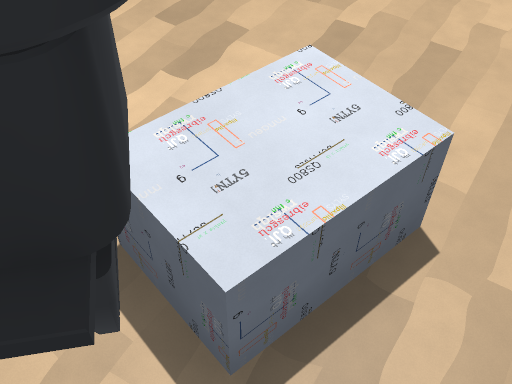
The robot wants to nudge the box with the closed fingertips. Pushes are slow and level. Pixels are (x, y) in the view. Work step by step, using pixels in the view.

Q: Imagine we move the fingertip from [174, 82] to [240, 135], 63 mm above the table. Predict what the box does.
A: Center of mass: [274, 192]
The line of the push goes through the center of mass.
That leaves almost no lever to turn it.
Answer: It slides along with almost no turn.
